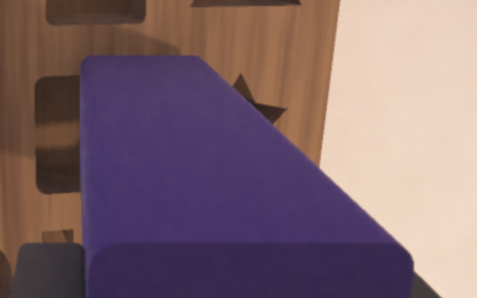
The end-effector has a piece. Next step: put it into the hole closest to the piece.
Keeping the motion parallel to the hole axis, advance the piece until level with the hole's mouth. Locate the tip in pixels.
[137, 112]
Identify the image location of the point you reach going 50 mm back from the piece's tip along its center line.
[161, 170]
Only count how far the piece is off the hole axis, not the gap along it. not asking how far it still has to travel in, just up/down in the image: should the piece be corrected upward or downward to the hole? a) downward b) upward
a
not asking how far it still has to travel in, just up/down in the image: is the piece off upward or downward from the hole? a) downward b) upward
b
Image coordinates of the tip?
[141, 117]
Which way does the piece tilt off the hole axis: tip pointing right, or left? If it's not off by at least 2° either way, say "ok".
right
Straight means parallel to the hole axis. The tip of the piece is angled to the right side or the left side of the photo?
It is angled to the right side.
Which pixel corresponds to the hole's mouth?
[95, 134]
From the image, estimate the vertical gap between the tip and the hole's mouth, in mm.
4.9 mm
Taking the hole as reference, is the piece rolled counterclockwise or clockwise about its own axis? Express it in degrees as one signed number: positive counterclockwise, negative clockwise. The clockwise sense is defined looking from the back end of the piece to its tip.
0.0
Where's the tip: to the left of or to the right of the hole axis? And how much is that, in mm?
right, 12.4 mm
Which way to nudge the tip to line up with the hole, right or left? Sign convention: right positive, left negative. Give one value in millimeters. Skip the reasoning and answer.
-12.4
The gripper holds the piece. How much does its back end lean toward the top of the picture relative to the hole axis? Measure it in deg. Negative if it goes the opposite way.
+1.3
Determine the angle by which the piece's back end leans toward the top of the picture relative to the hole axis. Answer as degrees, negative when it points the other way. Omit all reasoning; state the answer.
+1.3
